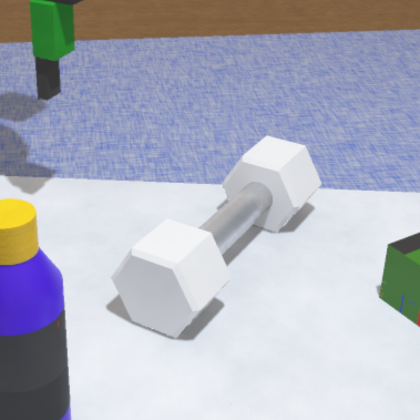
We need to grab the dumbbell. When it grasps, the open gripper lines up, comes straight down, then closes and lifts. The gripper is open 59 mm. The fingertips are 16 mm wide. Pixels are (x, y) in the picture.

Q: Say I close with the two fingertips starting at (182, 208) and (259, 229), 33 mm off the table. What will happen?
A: It slips out of the fingers as they lift.
